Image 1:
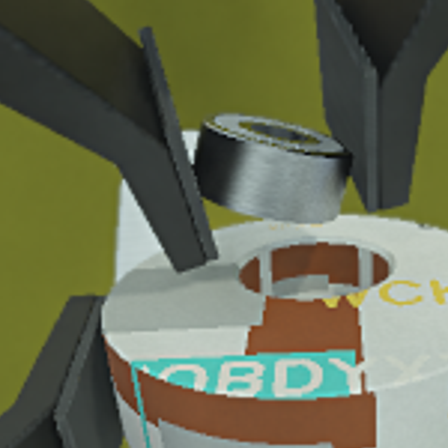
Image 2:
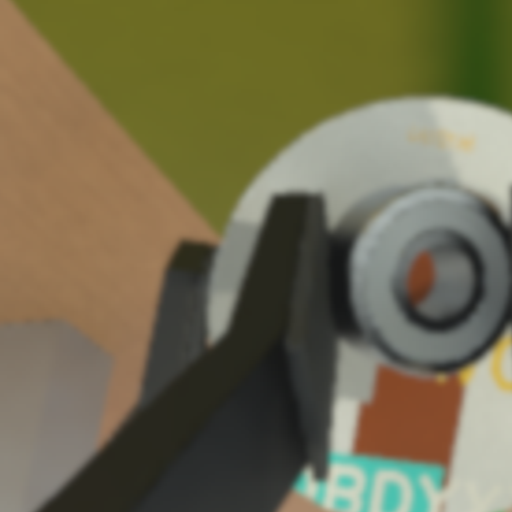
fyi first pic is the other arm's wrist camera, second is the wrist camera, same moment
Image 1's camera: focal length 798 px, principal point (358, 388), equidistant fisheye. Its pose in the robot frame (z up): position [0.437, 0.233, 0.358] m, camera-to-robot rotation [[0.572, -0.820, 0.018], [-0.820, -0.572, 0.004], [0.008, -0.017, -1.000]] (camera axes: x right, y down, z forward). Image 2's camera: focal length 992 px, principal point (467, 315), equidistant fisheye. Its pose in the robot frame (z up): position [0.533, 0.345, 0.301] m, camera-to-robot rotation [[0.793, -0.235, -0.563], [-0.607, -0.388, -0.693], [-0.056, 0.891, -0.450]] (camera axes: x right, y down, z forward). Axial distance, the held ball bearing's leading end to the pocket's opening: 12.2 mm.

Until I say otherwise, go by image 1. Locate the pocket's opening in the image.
(314, 264)
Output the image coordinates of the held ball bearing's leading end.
(263, 196)
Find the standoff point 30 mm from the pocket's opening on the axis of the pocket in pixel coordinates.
(305, 79)
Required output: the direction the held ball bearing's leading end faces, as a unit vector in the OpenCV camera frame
[-0.26, 0.86, 0.44]
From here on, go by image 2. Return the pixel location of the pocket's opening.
(443, 269)
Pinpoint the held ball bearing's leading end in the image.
(404, 275)
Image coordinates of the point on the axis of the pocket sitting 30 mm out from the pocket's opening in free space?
(489, 290)
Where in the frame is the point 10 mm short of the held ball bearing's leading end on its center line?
(439, 281)
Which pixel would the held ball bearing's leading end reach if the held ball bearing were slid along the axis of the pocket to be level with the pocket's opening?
(392, 268)
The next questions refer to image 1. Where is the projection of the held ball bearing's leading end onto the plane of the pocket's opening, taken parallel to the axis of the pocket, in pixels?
(269, 269)
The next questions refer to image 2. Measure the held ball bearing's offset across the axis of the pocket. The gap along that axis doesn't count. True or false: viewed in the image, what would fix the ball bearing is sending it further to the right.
True
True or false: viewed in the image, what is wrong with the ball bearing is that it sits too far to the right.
False
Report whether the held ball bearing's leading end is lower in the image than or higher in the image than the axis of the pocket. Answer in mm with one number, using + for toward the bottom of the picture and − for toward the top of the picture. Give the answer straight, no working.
-0.2
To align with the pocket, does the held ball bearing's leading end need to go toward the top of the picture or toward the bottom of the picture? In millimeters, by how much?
down, 0.2 mm
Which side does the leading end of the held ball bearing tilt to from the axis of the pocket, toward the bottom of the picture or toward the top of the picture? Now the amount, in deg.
down, 1 degree
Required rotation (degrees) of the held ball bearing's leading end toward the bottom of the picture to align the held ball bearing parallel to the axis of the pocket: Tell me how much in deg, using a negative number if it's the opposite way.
-1
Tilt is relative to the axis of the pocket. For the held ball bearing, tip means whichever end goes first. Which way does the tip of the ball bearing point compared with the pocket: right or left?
Left
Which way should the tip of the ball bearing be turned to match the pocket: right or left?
Right
